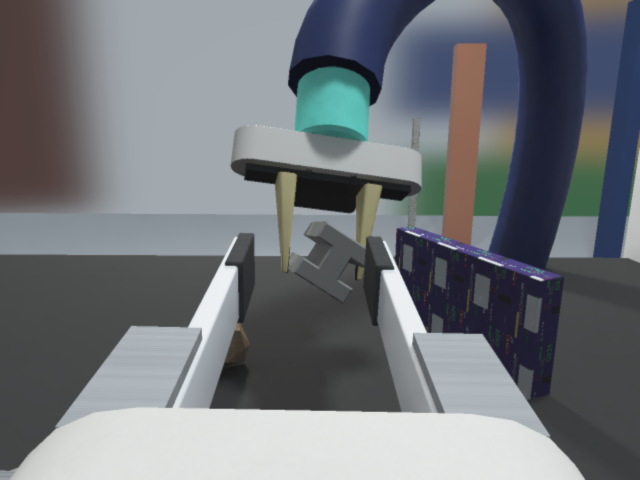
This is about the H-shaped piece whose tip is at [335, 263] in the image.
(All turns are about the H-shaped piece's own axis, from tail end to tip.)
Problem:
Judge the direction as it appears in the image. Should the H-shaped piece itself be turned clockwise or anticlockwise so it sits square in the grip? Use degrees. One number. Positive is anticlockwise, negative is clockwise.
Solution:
26
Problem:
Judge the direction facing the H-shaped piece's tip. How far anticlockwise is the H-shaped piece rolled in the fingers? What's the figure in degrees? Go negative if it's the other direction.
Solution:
-26
